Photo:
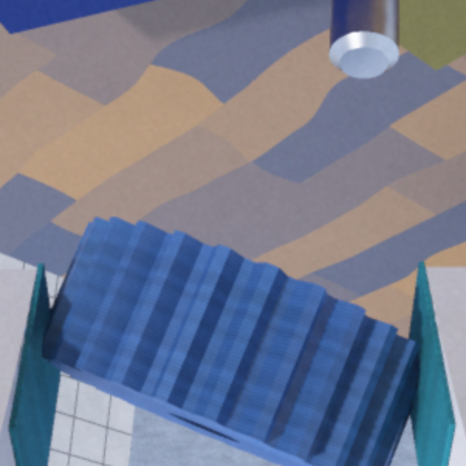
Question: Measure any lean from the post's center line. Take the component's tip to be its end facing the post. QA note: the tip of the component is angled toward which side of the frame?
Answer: Right
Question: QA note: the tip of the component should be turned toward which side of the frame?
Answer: Left
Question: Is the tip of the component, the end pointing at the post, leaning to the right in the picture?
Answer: Yes
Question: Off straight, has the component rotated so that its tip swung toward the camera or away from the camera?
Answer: Toward the camera
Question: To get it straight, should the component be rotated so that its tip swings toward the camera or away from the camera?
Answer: Away from the camera
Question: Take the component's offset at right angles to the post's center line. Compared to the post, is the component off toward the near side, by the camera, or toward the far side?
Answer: Toward the far side, 11 mm.
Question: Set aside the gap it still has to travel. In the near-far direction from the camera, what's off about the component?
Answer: It's too far from the camera.
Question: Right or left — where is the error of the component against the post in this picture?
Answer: Left
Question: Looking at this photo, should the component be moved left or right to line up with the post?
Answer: It should be moved right.
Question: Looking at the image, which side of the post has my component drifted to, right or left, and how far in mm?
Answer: Left, 11 mm
